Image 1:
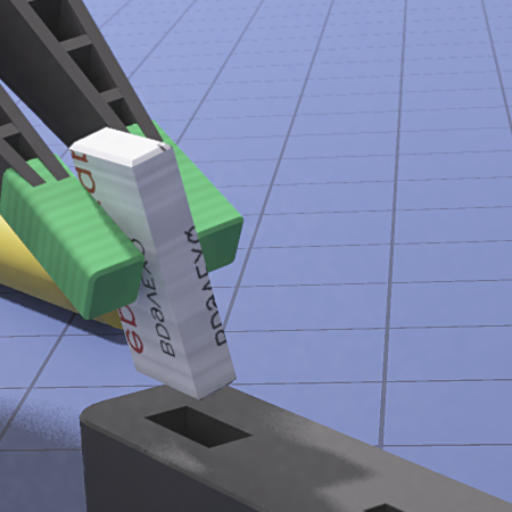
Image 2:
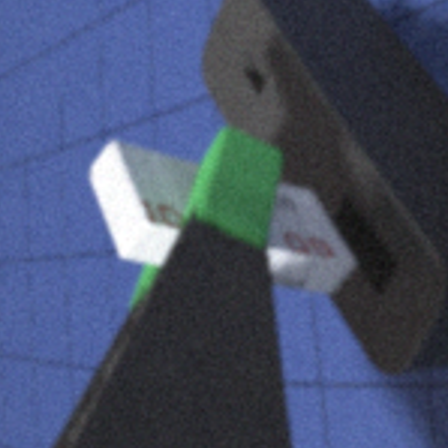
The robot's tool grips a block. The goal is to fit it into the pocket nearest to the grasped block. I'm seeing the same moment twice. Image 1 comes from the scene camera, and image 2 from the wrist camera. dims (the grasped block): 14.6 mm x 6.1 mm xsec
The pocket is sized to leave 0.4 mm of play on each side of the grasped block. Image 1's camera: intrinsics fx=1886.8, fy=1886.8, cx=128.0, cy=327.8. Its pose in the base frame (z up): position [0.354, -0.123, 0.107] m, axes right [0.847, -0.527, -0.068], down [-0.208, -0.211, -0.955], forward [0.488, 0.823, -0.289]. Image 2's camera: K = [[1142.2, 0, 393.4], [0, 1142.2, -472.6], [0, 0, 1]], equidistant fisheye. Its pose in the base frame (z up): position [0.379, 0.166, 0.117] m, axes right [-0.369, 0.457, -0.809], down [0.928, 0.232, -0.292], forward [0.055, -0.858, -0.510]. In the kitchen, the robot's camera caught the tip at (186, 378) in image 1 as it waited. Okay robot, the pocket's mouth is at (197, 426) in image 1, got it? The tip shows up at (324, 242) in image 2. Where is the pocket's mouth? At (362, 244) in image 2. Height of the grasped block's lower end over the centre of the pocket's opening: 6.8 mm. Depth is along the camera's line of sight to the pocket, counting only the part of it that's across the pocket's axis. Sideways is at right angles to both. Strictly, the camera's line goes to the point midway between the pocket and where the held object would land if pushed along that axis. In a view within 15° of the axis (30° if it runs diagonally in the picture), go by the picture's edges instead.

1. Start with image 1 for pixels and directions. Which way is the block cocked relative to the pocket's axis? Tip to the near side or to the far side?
Far side
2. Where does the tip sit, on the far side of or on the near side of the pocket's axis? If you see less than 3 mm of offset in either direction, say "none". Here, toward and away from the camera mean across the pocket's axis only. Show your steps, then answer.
Image 1: tip at (186, 378), pocket at (197, 426)
Image 2: tip at (324, 242), pocket at (362, 244)
Let g be the gap along the axis, d the offset away from image 1's camera, and s the offset to the right in image 1
s ≈ -1.0 mm
In image 1 it looks 6.2 mm out along the axis: 0.94 g + 0.34 d = 6.2
In image 2 it looks -0.6 mm across the axis (down is positive): 0.98 d + 0.19 s = -0.6
Solving: g = 6.7 mm, d = -0.4 mm
Final answer: none
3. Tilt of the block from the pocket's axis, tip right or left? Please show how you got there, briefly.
Tip at (186, 378)
30 mm back along its center line: (125, 165)
If it were straight, that would be at (172, 148)
The difference has a component of 47.5 px left
At about 8.14 px/mm, that's 47.5 / 8.14 = 5.8 mm
Its back end leans asin(5.8 / 30) = 11° that way, so its tip points right
Final answer: Right
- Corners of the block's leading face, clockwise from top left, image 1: (143, 373), (172, 357), (231, 382), (200, 400)
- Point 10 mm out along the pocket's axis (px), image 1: (192, 352)
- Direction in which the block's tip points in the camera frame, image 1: [0.26, 0.87, 0.41]
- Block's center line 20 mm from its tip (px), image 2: (202, 217)
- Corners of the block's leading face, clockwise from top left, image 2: (313, 197), (355, 264), (335, 288), (294, 221)
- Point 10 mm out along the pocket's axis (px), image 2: (299, 247)
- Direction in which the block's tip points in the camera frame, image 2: [0.70, 0.51, 0.49]
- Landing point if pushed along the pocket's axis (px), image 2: (366, 239)
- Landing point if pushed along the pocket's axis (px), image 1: (189, 427)
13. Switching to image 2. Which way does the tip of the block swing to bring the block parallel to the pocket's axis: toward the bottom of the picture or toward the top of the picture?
Up
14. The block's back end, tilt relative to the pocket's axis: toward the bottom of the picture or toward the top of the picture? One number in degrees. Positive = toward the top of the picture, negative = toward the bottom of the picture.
10
